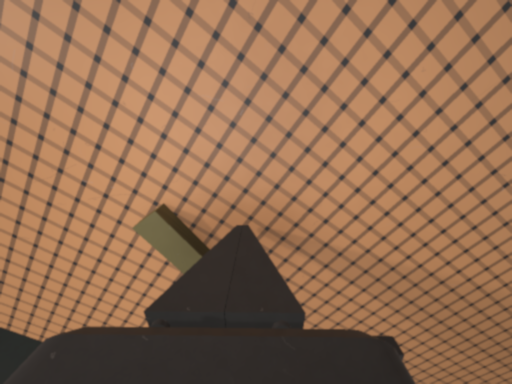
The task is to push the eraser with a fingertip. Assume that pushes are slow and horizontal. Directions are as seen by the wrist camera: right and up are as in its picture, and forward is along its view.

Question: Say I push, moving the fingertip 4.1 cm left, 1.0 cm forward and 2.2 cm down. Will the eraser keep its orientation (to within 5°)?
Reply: No

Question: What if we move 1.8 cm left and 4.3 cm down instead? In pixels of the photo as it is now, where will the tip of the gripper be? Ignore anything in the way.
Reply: (217, 288)

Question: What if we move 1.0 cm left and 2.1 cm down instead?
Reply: (228, 258)

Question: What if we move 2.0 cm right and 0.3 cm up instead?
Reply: (271, 222)
